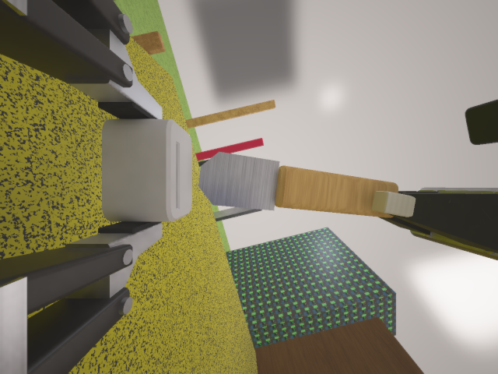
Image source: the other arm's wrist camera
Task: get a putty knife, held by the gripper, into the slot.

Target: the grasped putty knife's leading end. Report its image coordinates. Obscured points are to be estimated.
(199, 176)
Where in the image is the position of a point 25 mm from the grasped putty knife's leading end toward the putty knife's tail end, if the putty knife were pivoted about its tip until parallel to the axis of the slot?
(250, 176)
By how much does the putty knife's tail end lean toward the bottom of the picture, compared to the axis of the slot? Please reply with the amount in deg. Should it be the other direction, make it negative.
7
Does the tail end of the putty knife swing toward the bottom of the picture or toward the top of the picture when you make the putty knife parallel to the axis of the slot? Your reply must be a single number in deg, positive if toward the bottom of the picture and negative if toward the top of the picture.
-7
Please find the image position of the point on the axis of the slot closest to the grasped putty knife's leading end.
(193, 176)
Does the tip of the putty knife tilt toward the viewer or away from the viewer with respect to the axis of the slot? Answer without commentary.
toward
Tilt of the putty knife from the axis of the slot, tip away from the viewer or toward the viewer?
toward
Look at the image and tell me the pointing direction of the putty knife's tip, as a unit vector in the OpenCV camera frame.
[-0.97, -0.11, -0.24]
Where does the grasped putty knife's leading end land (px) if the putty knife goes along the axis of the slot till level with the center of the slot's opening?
(186, 176)
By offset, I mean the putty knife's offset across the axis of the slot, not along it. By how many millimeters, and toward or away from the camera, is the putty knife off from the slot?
11 mm away from the camera.
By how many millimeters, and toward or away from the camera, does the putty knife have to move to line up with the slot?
11 mm toward the camera.
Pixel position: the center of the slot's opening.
(178, 176)
